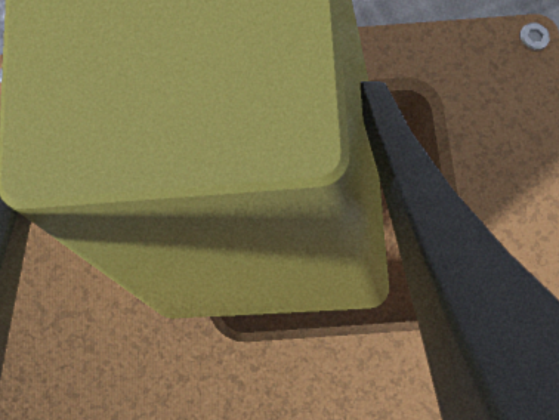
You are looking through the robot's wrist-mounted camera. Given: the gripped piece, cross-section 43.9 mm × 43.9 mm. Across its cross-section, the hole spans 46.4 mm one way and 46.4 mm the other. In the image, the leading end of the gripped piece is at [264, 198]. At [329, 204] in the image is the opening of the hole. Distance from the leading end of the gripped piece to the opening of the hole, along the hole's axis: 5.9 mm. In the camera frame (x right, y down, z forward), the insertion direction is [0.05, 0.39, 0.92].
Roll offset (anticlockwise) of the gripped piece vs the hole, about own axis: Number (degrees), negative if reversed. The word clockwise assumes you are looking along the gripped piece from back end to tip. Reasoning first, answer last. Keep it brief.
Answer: Across its tip, its midline runs from [158, 206] to [375, 190]
Matched to the hole, that would run from [158, 210] to [375, 185]
So it's rolled about 3° clockwise
Answer: -3

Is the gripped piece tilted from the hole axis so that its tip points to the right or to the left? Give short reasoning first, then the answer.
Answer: Tip at [264, 198]
50 mm back along its center line: [215, 114]
If it were straight, that would be at [275, 113]
The difference has a component of 60.1 px to the left
At about 6.55 px/mm, that's 60.1 / 6.55 = 9.2 mm
Its back end leans asin(9.2 / 50) = 11° that way, so its tip points to the right
Answer: Right

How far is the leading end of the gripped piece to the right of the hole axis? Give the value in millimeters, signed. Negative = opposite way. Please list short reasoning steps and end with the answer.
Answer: Tip at [264, 198], hole at [329, 204]
Gap along the axis ≈ 5.9 mm
Pushed straight in, it lands at [263, 205]
Its miss has a component of 65.4 px to the left
Scale that way ≈ 5.11 px/mm
Offset = 65.4 / 5.11 = 12.8 mm
Answer: -12.8
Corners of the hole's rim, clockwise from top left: [202, 101], [429, 84], [467, 316], [220, 333]
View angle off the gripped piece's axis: 17 degrees
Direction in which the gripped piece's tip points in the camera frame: [0.23, 0.39, 0.89]
